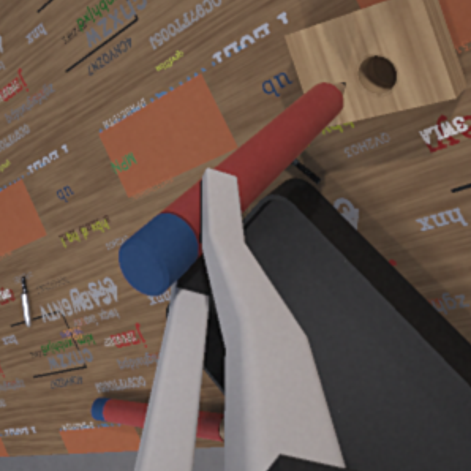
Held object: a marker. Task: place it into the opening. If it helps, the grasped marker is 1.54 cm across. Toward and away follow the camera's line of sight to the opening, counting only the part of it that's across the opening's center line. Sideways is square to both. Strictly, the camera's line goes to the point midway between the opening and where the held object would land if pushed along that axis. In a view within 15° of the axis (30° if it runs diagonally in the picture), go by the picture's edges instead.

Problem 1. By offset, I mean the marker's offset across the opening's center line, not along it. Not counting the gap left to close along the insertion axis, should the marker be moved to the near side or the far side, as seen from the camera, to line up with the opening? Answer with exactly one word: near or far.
near

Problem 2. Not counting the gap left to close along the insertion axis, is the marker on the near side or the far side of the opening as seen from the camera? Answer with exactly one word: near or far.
far

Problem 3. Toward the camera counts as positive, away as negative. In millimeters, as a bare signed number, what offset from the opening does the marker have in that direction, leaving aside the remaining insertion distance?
-12.0

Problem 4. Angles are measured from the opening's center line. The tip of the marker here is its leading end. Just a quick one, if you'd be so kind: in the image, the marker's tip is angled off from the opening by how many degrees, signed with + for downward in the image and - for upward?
-5°
